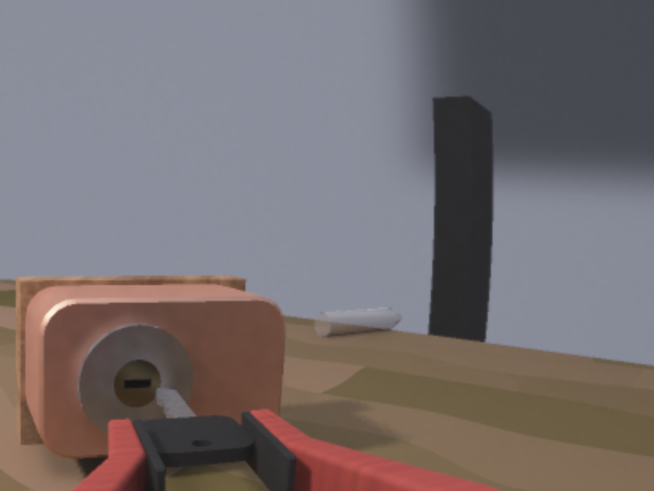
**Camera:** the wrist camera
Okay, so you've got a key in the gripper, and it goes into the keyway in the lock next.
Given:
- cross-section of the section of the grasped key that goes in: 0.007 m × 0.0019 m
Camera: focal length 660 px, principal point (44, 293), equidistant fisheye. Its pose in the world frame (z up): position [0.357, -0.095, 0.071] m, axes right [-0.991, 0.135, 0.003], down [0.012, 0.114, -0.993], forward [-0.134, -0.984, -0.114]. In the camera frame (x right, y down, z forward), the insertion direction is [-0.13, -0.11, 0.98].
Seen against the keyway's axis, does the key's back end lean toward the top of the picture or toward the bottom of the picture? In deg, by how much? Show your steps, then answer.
Tip at (160, 391)
30 mm back along its center line: (185, 426)
If it were straight, that would be at (200, 425)
The difference has a component of 0.4 px toward the bottom of the picture
At about 4.25 px/mm, that's 0.4 / 4.25 = 0.1 mm
Its back end leans asin(0.1 / 30) = 0° that way
Answer: 0 degrees
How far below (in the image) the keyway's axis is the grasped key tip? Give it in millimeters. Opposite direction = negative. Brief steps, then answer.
Tip at (160, 391), keyway at (137, 383)
Gap along the axis ≈ 0.3 mm
Pushed straight in, it lands at (160, 391)
Its miss has a component of 8.9 px toward the bottom of the picture
Scale that way ≈ 3.65 px/mm
Offset = 8.9 / 3.65 = 2.4 mm
Answer: 2.4
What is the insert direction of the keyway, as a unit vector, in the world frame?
[0.00, -1.00, 0.00]
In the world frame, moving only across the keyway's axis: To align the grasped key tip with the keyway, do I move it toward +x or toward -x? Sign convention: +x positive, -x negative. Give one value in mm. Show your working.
Move to the right ≈ -6.4 mm, along [-1.00, 0.00, 0.00]
Move toward the bottom of the picture ≈ -2.4 mm, along [0.00, 0.00, -1.00]
x: -6.4 × -1.0 + -2.4 × 0.0 = 6.4 mm
Answer: 6.4
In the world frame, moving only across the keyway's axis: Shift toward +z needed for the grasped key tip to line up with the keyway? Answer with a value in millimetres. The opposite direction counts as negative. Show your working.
Move to the right ≈ -6.4 mm, along [-1.00, 0.00, 0.00]
Move toward the bottom of the picture ≈ -2.4 mm, along [0.00, 0.00, -1.00]
z: -6.4 × 0.0 + -2.4 × -1.0 = 2.4 mm
Answer: 2.4
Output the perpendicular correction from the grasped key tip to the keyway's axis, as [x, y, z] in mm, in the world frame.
[6.4, 0.0, 2.4]
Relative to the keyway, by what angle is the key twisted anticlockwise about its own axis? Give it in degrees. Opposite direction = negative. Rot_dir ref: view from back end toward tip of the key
2
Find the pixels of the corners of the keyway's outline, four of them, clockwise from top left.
(124, 379), (151, 378), (150, 387), (123, 388)
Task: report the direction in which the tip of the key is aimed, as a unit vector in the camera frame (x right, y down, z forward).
[-0.01, -0.12, 0.99]
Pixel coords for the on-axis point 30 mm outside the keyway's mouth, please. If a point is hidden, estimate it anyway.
(174, 416)
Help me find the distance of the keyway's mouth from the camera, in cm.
17.5 cm
